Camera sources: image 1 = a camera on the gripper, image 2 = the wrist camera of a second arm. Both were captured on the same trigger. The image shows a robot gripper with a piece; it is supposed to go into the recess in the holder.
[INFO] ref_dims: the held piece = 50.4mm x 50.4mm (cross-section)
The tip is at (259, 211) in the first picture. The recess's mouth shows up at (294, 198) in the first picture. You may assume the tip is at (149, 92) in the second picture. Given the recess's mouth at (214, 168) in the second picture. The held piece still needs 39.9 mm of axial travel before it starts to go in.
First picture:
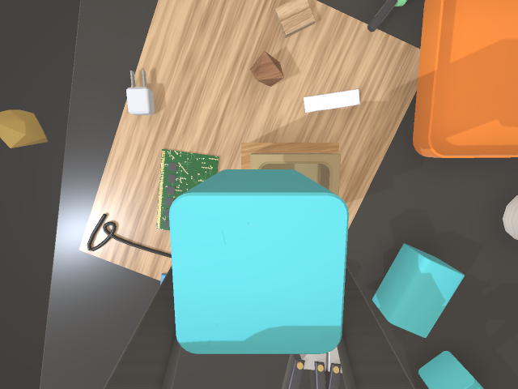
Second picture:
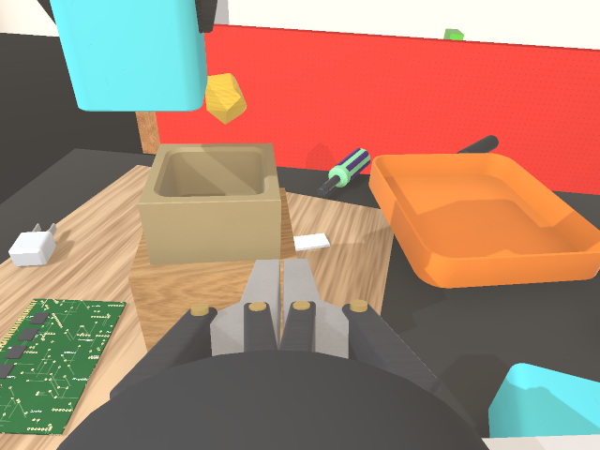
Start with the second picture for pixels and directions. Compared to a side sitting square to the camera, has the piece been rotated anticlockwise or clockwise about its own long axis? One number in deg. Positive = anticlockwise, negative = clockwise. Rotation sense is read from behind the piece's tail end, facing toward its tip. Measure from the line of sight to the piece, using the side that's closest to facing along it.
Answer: -12
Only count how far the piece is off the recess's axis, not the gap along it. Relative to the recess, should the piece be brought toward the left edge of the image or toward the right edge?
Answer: It should be brought toward the right edge.
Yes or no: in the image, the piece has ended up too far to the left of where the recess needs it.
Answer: Yes
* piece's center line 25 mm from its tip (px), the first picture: (259, 223)
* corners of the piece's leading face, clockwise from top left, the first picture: (216, 170), (301, 170), (299, 251), (218, 251)
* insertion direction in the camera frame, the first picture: [0.00, -0.17, 0.99]
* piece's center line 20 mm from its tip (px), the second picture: (142, 46)
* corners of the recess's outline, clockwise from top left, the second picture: (170, 148), (261, 147), (265, 192), (155, 195)
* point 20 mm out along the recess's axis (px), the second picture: (211, 132)
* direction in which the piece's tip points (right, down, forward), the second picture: [-0.04, 0.82, 0.57]
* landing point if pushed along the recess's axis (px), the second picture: (162, 170)
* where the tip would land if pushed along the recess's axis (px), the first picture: (259, 199)
